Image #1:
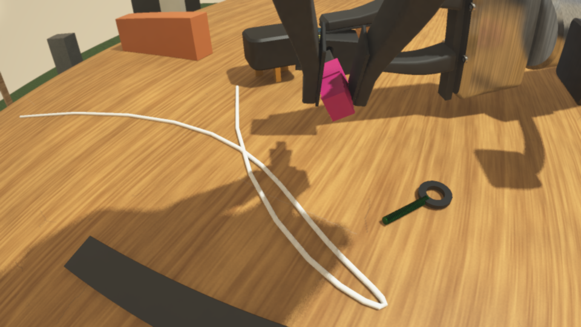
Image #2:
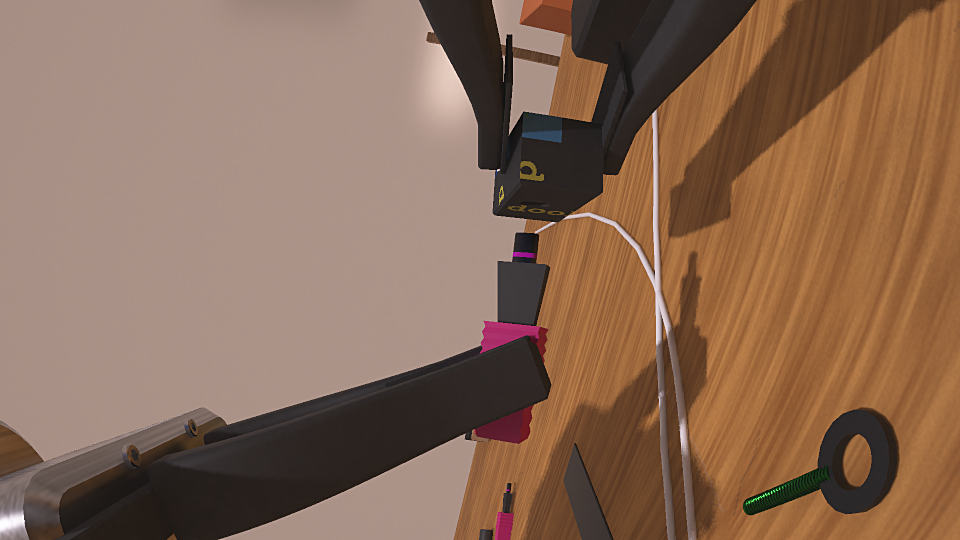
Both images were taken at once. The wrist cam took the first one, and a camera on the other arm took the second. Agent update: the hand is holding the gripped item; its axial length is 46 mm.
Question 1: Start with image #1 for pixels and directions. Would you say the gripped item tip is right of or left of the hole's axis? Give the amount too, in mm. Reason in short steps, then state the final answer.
Leading end at [329, 56], hole at [329, 52]
Gap along the axis ≈ 6.9 mm
Pushed straight in, it lands at [328, 50]
Its miss has a component of 0.5 px left
Scale that way ≈ 2.07 px/mm
Offset = 0.5 / 2.07 = 0.2 mm
Answer: Left, 0.2 mm
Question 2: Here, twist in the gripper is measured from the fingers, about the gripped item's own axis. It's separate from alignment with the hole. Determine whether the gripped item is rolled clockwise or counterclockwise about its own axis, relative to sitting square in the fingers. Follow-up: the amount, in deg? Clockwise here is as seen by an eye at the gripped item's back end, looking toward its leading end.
Counterclockwise, 28°
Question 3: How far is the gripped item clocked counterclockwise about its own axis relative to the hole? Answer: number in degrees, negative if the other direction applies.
28
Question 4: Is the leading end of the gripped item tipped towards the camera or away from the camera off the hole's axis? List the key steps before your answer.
Leading end at [329, 56]
30 mm back along its center line: [334, 85]
If it were straight, that would be at [334, 89]
The difference has a component of 3.5 px towards the camera
At about 2.22 px/mm, that's 3.5 / 2.22 = 1.6 mm
Its back end leans asin(1.6 / 30) = 3° that way, so its leading end points away from the camera
Answer: Away
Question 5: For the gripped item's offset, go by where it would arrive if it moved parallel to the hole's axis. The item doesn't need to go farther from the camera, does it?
Yes, it does.
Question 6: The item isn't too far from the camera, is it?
No, it isn't.
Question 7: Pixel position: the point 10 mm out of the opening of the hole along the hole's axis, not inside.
[330, 61]
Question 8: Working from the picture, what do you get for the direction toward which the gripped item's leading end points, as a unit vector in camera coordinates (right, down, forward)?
[0.03, -0.66, 0.75]
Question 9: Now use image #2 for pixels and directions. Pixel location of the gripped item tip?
[527, 234]
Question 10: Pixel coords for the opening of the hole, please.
[534, 204]
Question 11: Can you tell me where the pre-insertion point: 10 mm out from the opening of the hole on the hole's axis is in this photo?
[532, 247]
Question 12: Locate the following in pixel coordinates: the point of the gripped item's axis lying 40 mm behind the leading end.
[505, 411]
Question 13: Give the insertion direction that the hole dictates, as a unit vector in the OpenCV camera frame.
[0.07, -0.99, 0.12]
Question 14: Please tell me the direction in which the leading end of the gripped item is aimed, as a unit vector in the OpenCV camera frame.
[0.12, -0.98, 0.13]
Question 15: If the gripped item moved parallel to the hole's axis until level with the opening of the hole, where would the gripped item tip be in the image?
[529, 204]
